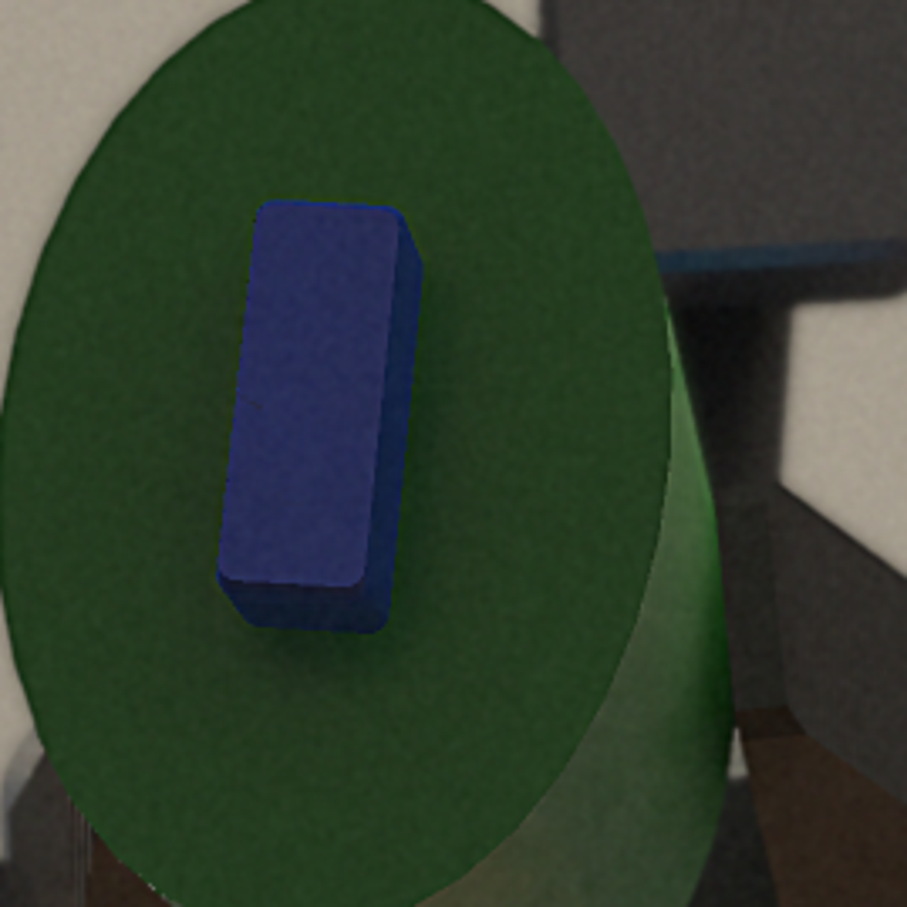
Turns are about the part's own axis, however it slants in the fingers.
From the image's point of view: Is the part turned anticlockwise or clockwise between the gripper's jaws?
clockwise
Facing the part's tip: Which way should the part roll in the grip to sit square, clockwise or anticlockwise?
anticlockwise
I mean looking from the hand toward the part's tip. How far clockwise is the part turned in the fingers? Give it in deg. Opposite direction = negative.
-10
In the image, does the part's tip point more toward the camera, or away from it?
toward
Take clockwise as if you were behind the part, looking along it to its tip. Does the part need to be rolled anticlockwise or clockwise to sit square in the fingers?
clockwise
